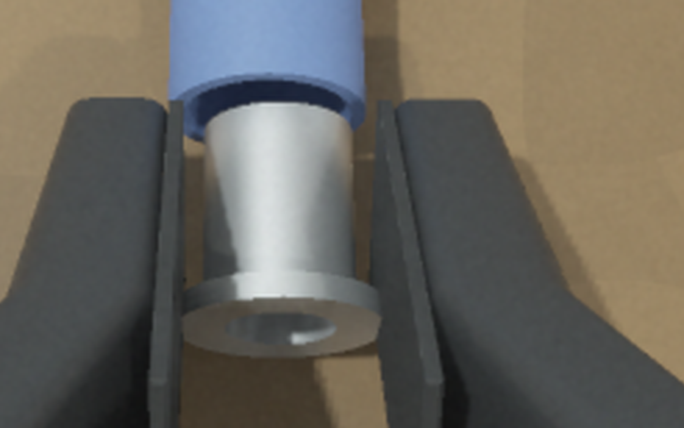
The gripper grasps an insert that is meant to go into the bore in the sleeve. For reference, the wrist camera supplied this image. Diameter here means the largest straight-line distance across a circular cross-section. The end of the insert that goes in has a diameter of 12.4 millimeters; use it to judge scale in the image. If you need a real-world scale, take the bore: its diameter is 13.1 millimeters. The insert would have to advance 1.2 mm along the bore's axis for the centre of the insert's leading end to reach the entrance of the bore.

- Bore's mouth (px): (267, 115)
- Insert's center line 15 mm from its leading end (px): (280, 305)
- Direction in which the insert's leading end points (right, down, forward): [0.00, -0.87, 0.48]
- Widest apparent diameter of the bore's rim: 155 px
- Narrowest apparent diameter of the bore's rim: 63 px
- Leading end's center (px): (277, 132)
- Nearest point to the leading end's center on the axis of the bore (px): (267, 127)
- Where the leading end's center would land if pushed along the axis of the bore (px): (277, 119)
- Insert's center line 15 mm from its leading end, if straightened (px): (280, 305)
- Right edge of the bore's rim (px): (344, 114)

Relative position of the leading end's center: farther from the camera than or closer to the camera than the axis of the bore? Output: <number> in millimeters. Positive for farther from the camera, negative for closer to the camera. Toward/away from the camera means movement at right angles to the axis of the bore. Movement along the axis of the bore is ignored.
1.0

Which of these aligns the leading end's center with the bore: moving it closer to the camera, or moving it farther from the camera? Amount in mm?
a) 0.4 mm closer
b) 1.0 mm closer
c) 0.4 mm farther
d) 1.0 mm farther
b
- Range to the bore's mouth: 13.6 cm
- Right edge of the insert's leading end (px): (351, 131)
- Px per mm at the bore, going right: 11.8
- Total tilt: 0°
